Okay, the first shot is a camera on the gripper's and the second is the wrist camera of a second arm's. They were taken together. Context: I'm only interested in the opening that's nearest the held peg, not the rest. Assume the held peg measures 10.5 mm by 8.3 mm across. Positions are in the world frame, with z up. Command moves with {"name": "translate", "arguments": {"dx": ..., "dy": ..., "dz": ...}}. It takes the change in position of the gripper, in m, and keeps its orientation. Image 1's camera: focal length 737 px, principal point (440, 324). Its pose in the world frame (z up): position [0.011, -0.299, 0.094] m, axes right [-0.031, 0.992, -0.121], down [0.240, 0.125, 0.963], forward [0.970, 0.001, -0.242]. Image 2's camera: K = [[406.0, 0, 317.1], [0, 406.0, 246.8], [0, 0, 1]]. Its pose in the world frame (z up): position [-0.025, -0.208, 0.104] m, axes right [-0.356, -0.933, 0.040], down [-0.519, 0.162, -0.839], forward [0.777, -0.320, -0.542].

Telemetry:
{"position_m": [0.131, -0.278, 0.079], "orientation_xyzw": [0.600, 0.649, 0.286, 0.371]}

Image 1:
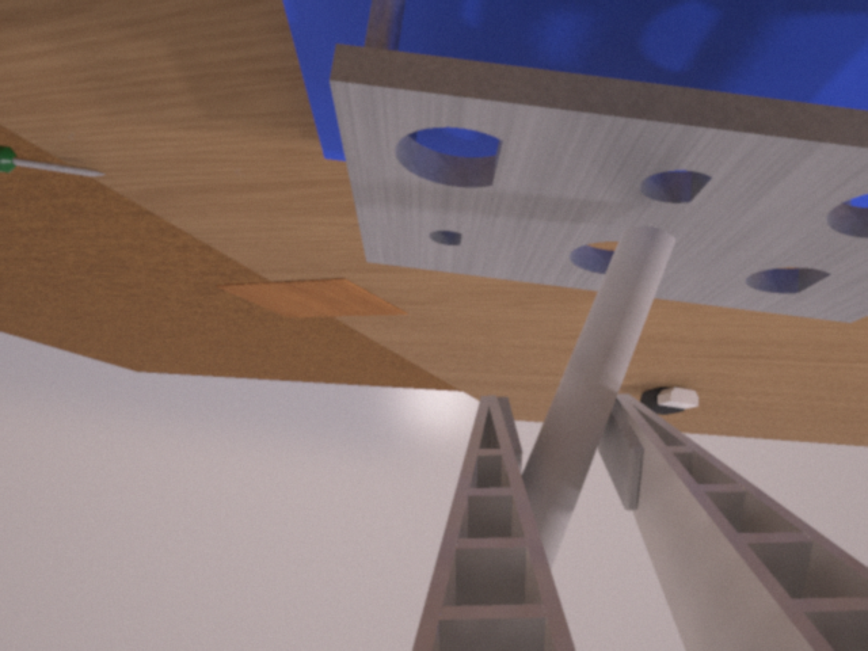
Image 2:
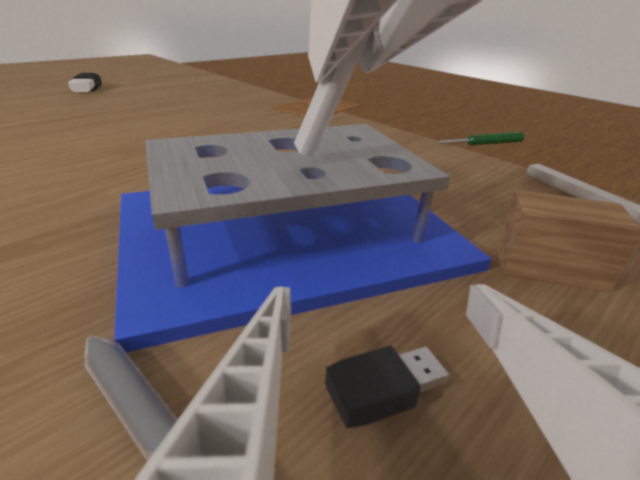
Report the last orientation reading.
[0.600, 0.649, 0.286, 0.371]

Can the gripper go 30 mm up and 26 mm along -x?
{"name": "translate", "arguments": {"dx": -0.026, "dy": 0.000, "dz": 0.030}}
